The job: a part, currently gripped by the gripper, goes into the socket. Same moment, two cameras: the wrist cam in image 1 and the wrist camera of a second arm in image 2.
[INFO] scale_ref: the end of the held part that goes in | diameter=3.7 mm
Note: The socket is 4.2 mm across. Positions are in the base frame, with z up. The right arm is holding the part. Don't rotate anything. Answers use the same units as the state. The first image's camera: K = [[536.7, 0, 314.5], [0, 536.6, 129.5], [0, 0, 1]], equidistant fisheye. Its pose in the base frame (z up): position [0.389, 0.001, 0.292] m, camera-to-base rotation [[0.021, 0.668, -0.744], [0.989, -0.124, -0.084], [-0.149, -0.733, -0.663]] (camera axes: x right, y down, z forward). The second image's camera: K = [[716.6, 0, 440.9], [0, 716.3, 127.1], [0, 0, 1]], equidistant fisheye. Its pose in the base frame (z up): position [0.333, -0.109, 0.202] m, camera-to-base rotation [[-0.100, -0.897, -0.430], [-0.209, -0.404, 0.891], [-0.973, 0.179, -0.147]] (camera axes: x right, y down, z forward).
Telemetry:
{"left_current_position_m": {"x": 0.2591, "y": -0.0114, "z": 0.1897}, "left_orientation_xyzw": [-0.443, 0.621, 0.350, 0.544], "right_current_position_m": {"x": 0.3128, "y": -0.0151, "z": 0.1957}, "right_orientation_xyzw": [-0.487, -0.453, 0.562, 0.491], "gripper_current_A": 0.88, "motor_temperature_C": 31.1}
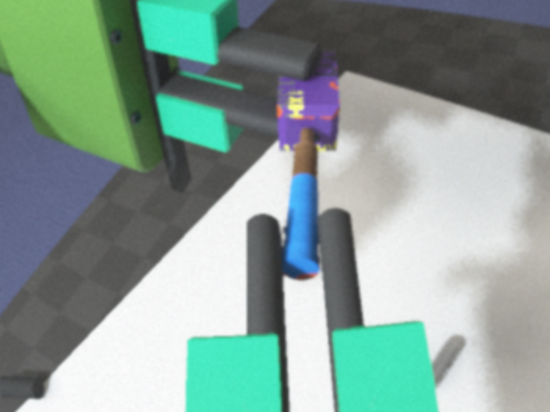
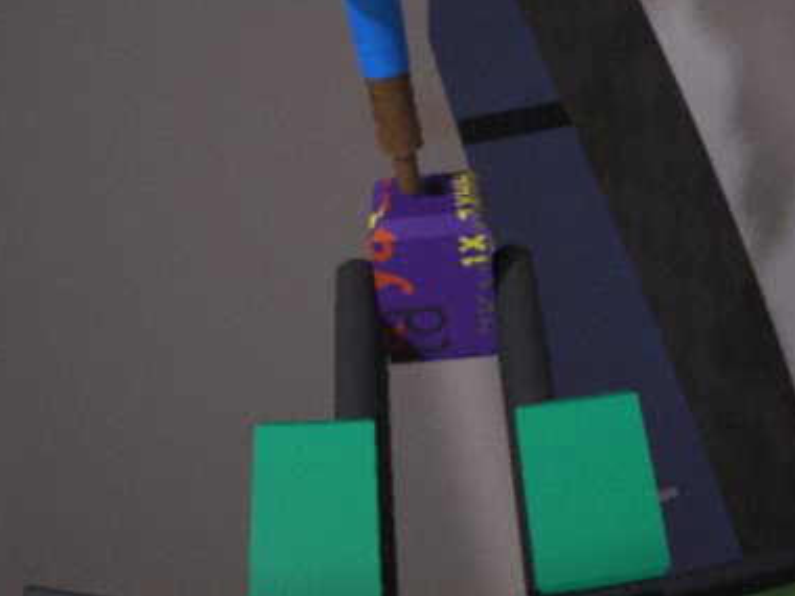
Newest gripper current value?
0.88 A

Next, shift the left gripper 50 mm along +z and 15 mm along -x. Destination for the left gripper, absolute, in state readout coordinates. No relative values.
{"x": 0.2441, "y": -0.0114, "z": 0.2397}
